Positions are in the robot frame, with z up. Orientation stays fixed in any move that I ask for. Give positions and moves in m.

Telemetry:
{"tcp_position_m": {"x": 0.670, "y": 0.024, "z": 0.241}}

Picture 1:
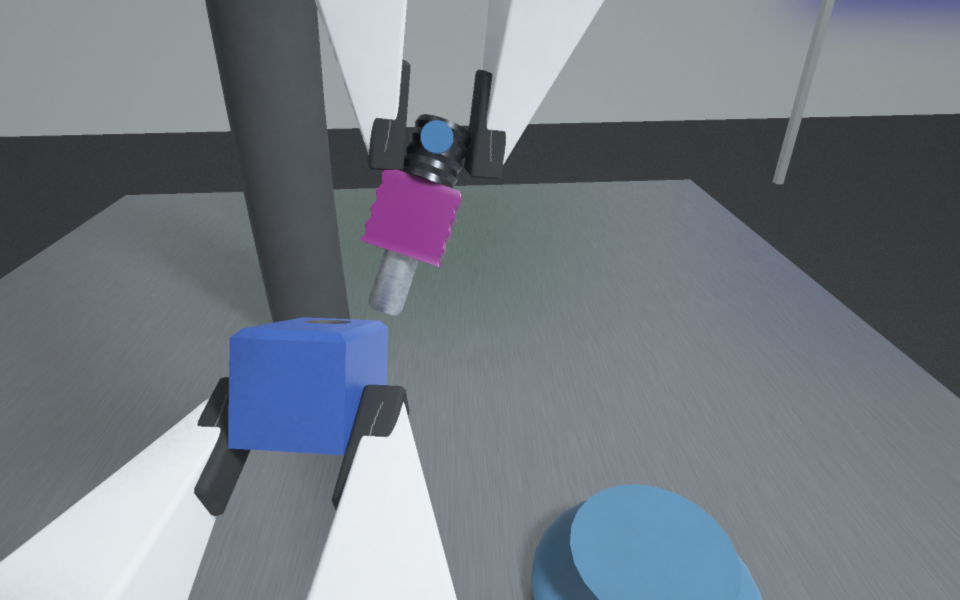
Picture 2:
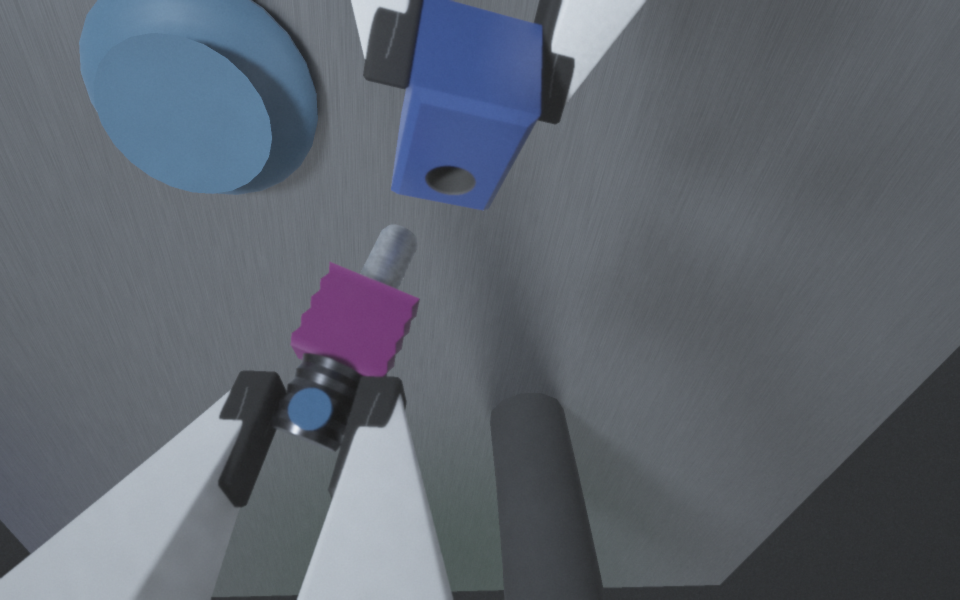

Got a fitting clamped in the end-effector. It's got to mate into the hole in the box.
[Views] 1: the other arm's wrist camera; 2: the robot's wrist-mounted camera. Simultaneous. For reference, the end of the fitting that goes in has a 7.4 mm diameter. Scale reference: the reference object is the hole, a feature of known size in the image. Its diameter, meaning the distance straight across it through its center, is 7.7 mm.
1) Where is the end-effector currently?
{"x": 0.670, "y": 0.024, "z": 0.241}
